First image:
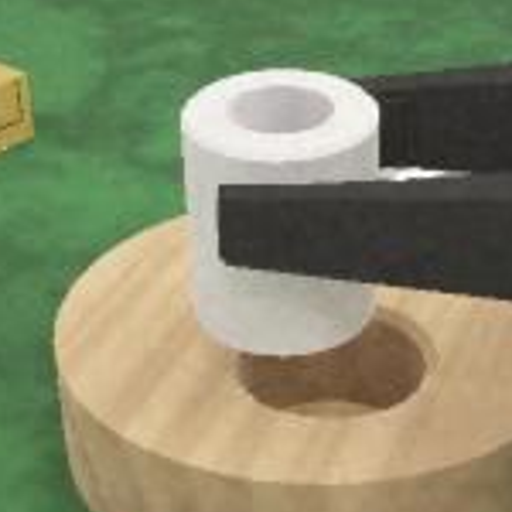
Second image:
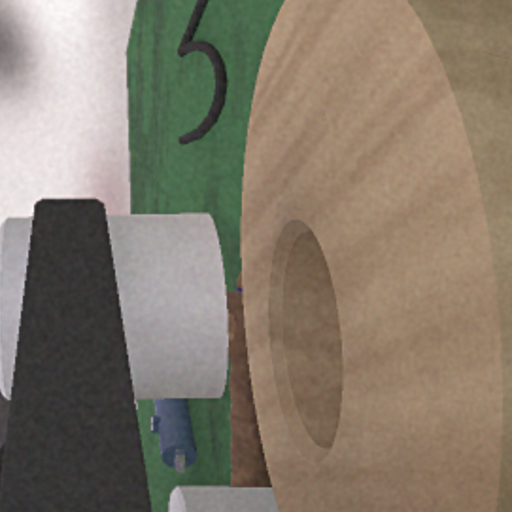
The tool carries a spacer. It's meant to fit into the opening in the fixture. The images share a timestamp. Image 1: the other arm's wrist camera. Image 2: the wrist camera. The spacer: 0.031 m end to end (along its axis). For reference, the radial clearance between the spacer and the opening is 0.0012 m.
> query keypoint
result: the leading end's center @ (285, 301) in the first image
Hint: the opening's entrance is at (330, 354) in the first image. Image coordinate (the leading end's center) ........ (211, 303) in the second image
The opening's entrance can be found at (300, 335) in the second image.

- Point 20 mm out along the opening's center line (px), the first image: (330, 239)
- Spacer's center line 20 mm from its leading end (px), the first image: (281, 182)
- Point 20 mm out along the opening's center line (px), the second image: (158, 334)
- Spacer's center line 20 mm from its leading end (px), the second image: (78, 305)
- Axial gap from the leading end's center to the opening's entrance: 11 mm
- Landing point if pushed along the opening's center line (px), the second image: (286, 303)
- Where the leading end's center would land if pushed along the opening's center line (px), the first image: (286, 365)
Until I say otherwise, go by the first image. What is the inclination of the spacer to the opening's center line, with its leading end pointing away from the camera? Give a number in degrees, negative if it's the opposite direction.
3
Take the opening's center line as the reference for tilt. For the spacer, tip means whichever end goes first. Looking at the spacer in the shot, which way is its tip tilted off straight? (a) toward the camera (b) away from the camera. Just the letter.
b
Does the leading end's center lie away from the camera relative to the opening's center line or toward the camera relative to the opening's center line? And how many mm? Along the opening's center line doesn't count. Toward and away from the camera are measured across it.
Toward, 3 mm
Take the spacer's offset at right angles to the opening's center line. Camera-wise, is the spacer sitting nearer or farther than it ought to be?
nearer
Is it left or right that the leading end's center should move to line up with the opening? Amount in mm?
Right, 7 mm
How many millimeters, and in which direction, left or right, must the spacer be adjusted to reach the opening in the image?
7 mm, right
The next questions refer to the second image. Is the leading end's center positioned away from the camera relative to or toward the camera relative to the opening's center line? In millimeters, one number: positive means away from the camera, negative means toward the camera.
6
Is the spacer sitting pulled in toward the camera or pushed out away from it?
Pushed out away from the camera, 6 mm.
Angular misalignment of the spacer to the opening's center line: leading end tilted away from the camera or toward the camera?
Toward
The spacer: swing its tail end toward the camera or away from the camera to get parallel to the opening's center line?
Toward
